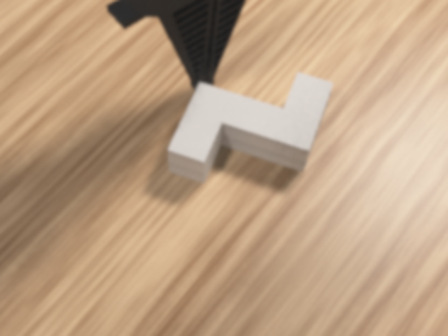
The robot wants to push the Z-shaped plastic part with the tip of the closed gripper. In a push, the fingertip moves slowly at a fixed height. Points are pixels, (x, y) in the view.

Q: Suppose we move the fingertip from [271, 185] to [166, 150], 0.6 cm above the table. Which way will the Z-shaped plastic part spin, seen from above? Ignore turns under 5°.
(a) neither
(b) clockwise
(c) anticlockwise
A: b
